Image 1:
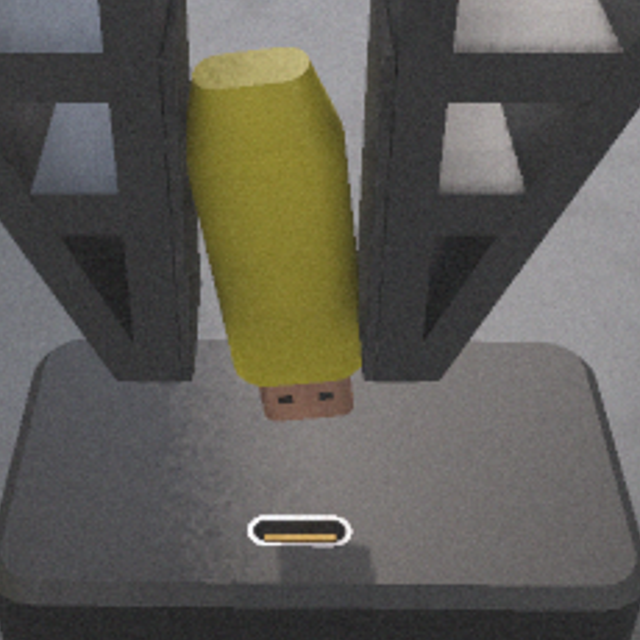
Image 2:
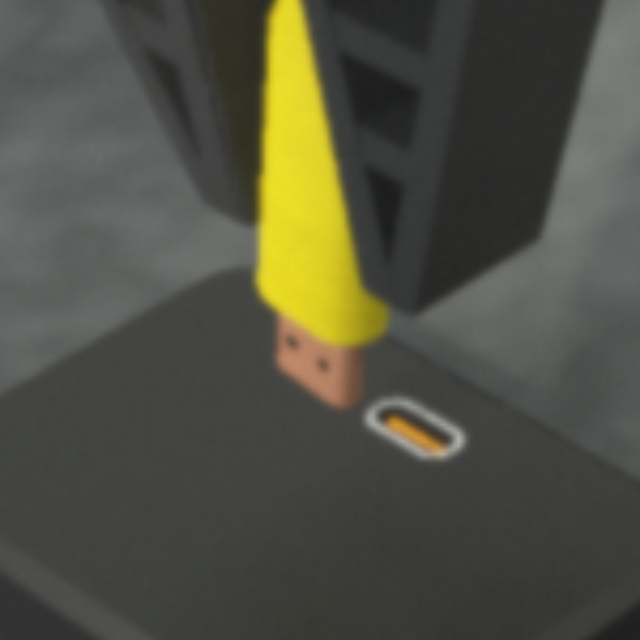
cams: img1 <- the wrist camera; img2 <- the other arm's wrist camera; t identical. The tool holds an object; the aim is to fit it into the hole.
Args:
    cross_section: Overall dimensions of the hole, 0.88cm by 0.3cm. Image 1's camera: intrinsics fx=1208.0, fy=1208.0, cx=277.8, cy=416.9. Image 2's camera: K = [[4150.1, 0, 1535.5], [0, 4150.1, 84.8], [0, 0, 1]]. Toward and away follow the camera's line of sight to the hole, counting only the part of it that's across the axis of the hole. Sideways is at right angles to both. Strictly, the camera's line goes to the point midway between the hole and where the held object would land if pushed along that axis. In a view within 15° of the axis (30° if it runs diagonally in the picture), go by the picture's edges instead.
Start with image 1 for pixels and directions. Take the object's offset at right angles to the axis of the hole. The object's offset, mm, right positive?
1 mm

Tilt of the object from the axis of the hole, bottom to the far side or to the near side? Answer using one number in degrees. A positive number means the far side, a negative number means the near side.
+10

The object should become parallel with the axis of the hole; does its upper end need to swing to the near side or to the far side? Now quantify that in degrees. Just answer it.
10° to the far side

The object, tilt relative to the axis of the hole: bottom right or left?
right

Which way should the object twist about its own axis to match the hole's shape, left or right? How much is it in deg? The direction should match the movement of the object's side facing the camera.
1° left

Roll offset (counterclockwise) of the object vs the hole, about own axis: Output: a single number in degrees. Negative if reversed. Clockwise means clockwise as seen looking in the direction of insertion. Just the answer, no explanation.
+1

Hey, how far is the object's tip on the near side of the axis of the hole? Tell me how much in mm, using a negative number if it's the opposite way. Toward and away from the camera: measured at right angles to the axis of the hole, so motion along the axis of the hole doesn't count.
-7

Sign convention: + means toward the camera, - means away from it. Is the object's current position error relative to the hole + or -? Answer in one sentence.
The error is -.

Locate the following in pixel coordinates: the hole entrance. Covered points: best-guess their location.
(299, 531)

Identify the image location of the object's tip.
(309, 409)

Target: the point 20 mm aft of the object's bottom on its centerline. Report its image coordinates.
(282, 253)

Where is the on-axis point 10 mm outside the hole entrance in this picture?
(301, 452)

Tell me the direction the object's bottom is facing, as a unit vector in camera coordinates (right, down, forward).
[0.13, 0.61, 0.78]

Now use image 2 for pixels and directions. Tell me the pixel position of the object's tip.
(318, 382)

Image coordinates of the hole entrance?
(415, 428)

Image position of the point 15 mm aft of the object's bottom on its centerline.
(327, 223)

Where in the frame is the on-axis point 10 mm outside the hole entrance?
(394, 329)

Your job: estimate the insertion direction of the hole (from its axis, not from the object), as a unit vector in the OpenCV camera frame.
[0.01, 0.83, 0.56]

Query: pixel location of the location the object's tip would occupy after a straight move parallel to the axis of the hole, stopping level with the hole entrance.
(338, 469)

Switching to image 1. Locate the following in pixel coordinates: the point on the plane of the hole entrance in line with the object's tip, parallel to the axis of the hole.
(307, 477)
